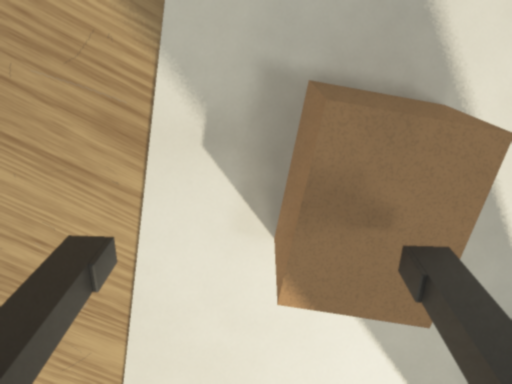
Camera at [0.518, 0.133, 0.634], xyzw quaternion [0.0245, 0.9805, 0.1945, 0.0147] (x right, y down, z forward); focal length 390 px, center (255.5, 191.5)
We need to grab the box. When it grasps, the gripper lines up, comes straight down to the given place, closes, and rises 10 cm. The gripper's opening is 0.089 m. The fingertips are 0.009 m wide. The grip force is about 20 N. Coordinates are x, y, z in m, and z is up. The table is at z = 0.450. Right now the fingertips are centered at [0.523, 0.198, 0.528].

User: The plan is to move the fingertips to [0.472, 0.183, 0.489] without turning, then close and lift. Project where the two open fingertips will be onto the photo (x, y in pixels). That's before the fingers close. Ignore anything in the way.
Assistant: [275, 158] and [505, 165]

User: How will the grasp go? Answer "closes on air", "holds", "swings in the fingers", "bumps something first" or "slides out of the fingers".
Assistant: holds

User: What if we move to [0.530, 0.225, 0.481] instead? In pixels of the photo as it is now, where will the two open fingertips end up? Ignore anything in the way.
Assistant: [149, 248] and [346, 254]

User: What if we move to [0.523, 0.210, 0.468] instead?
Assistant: [166, 205] and [355, 211]
